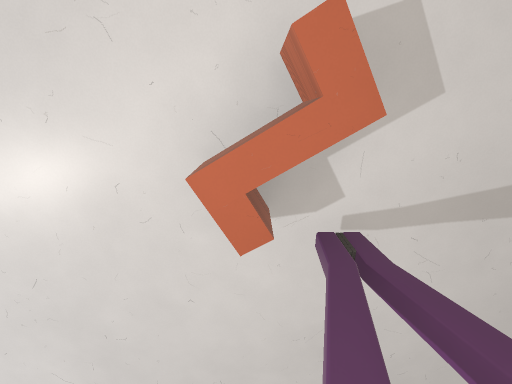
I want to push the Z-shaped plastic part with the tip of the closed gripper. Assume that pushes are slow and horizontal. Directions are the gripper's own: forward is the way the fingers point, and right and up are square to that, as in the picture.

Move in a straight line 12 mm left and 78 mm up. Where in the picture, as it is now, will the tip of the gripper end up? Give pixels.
[333, 72]

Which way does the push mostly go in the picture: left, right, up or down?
up

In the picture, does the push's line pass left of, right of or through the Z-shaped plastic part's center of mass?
Right of it

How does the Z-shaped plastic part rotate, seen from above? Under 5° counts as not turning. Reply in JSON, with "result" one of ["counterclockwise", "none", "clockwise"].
{"result": "counterclockwise"}
